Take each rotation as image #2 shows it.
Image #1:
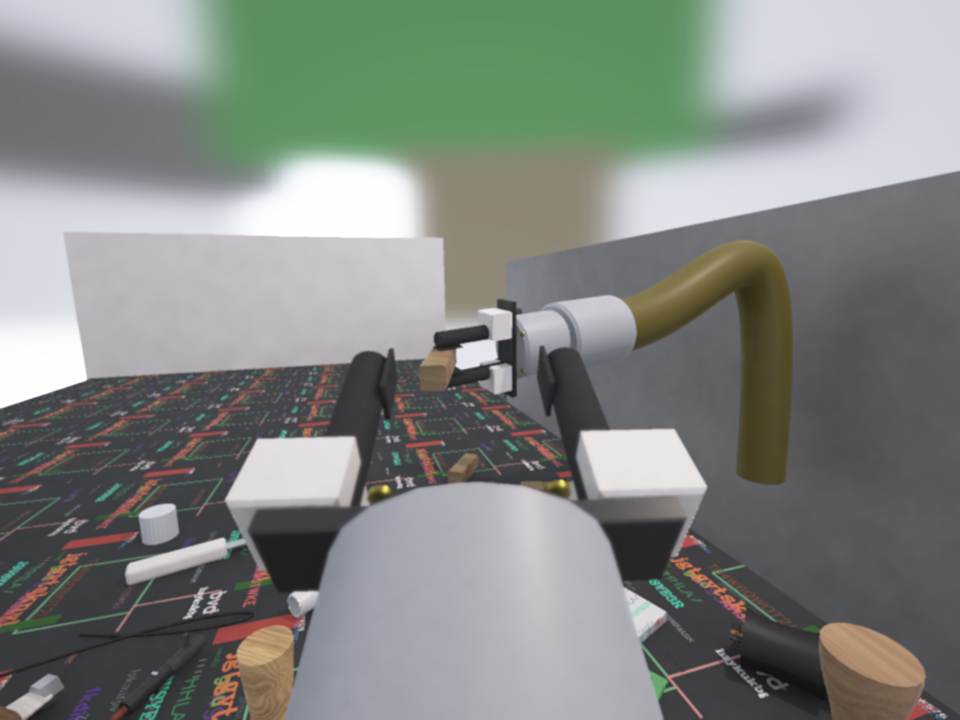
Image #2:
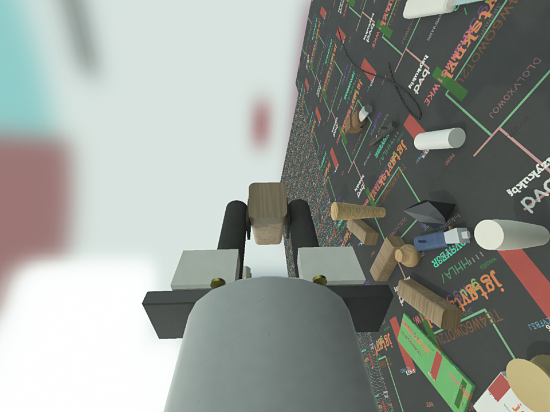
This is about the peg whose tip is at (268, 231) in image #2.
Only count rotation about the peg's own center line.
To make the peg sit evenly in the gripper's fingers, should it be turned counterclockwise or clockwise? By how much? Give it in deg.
0°
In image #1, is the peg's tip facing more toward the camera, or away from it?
toward
